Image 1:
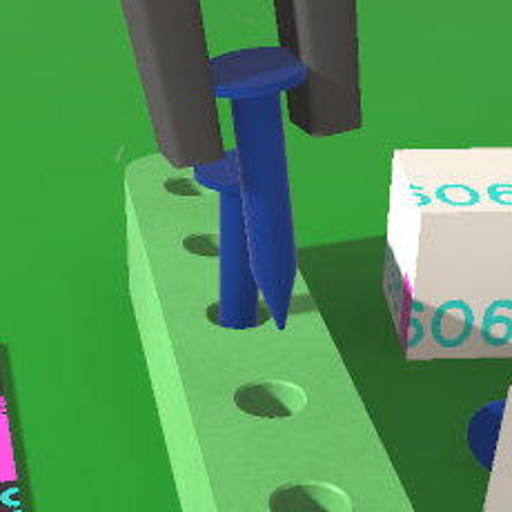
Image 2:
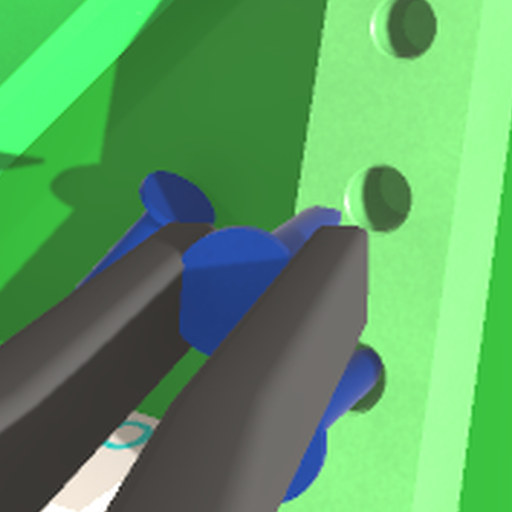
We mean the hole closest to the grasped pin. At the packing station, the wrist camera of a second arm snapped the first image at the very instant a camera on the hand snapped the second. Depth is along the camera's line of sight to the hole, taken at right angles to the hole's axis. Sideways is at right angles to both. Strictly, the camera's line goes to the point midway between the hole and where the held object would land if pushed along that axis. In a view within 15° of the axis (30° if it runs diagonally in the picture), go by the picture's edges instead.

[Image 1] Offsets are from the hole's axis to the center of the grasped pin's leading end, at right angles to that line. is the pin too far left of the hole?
no
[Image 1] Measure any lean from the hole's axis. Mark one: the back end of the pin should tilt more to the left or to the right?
right
